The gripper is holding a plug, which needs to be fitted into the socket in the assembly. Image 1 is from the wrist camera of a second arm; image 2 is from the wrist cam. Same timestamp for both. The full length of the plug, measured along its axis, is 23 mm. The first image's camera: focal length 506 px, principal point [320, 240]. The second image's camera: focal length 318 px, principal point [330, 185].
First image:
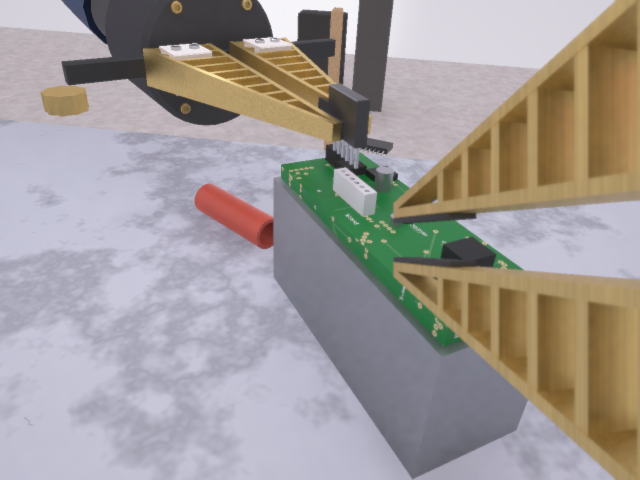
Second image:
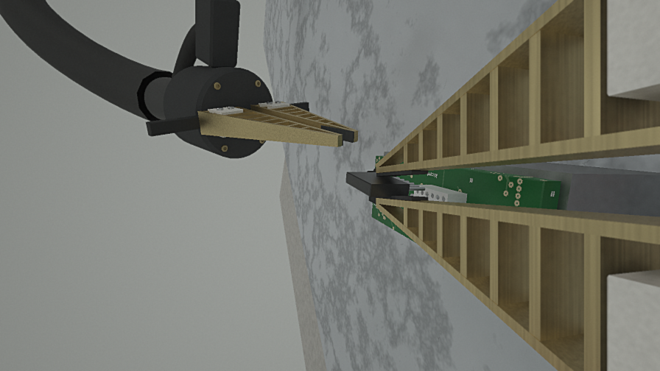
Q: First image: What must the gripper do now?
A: Twist the plug 4° counterclockwise, as seen from its tail end. Shift the plug 4.1 mm right and 2.3 mm farther from the camera. Then guide it straight in.
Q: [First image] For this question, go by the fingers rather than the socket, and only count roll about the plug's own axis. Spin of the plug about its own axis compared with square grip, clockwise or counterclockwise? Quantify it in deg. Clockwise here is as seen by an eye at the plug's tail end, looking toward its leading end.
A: 13° clockwise
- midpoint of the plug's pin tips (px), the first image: [344, 158]
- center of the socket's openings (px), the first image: [354, 180]
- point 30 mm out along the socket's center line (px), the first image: [362, 97]
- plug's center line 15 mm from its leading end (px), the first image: [347, 115]
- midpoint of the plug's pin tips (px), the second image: [410, 183]
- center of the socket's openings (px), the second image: [429, 195]
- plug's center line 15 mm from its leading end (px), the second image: [376, 183]
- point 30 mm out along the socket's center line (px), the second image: [360, 195]
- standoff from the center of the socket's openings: 9.1 mm
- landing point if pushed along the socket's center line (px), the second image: [430, 183]
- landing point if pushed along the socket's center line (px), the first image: [343, 182]
